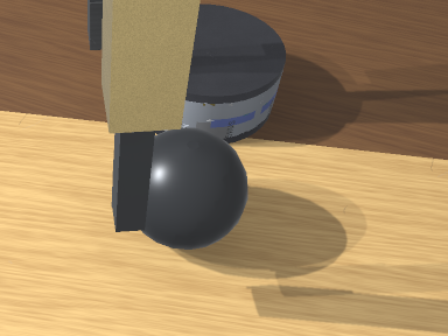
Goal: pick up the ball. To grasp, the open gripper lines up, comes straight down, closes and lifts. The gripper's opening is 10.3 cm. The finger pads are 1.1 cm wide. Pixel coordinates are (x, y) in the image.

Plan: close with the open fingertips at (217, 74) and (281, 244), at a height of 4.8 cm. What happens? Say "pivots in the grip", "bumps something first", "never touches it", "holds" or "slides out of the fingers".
never touches it
